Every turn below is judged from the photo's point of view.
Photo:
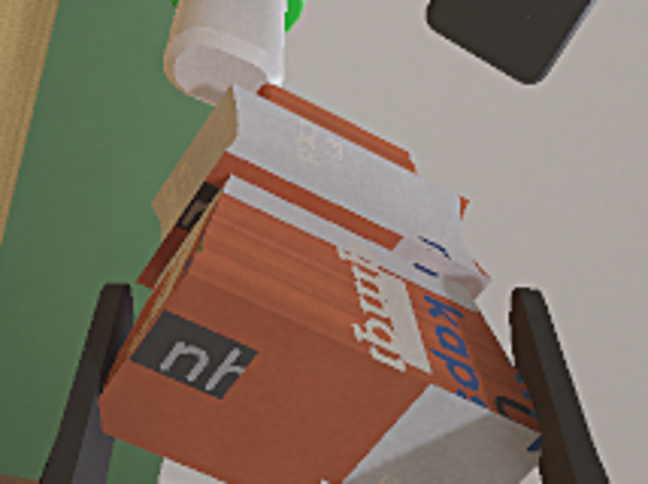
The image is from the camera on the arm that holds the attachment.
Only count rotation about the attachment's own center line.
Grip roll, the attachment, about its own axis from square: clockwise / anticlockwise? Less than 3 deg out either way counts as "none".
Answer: clockwise
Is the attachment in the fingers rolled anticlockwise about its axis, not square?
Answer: no
